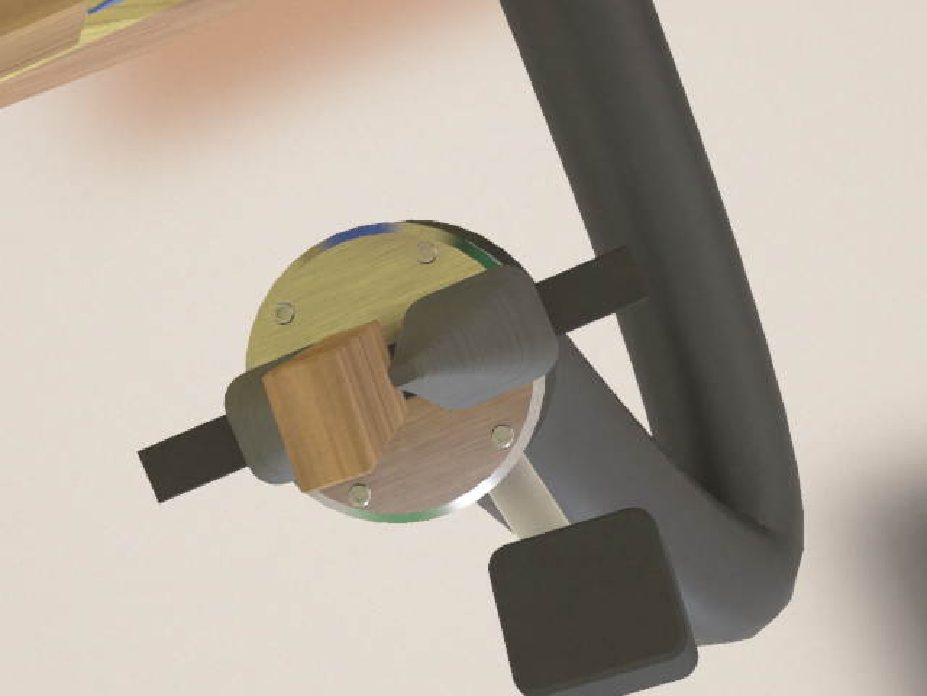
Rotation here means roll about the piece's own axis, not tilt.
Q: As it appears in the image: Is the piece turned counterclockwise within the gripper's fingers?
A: no
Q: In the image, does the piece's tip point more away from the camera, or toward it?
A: toward
